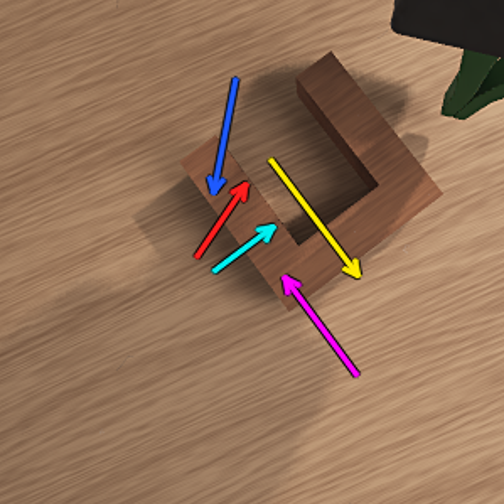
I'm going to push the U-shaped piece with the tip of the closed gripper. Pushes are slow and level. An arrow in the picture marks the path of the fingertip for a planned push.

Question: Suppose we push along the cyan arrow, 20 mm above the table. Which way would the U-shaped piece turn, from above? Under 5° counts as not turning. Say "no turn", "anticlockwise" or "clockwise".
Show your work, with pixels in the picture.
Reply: The push goes from [214, 270] to [273, 227].
In the picture, it goes mostly right.
The center of mass is at [319, 193].
The push's line passes through the center of mass.
Pushing right, through the center of mass, slides it with almost no turn.
Answer: no turn
